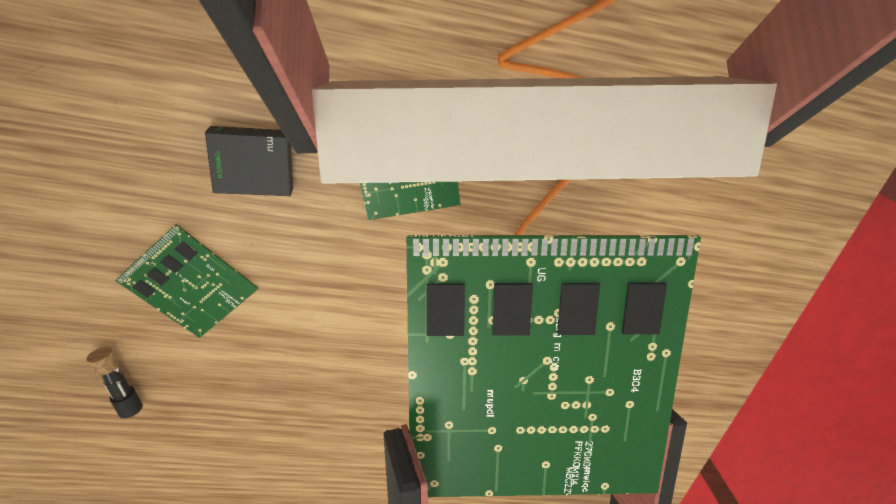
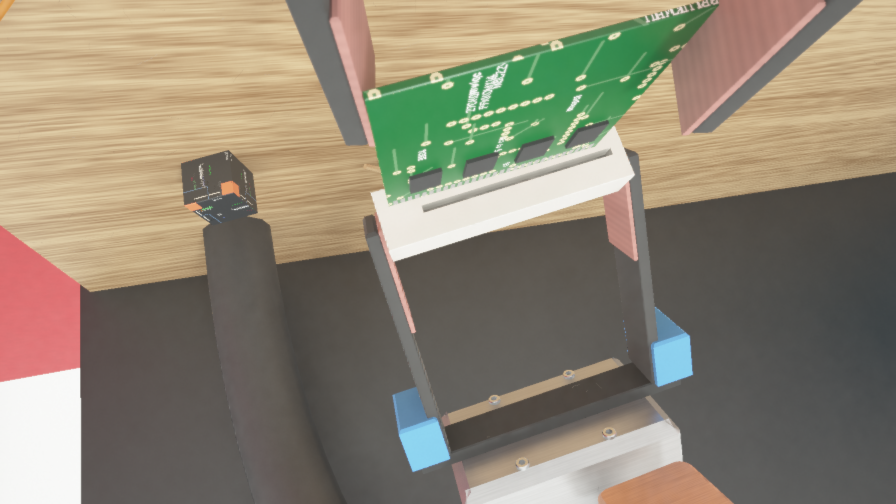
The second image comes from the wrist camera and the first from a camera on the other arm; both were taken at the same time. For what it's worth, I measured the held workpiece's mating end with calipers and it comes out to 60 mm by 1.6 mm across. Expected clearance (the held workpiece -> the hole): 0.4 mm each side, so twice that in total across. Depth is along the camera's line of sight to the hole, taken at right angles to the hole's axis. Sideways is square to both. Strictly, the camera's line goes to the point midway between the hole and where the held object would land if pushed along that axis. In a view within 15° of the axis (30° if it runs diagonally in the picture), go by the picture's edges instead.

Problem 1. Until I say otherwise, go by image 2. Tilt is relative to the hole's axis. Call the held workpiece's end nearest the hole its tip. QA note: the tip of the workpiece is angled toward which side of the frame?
Left
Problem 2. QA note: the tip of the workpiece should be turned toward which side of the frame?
Right
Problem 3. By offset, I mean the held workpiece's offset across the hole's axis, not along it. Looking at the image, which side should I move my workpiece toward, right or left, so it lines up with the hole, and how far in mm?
Right, 7.5 mm
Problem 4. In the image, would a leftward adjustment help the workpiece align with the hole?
No
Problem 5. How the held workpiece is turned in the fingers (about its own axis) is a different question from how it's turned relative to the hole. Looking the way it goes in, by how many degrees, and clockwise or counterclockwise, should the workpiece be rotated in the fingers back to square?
It should be rotated 15° clockwise back to square.
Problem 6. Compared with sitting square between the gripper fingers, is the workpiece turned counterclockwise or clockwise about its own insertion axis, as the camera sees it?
Counterclockwise
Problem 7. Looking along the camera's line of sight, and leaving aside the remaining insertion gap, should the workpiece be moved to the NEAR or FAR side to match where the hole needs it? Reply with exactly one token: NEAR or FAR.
FAR
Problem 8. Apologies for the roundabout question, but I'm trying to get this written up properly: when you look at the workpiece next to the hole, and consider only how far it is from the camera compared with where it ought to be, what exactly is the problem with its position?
It's too close to the camera
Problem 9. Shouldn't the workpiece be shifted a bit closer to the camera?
No
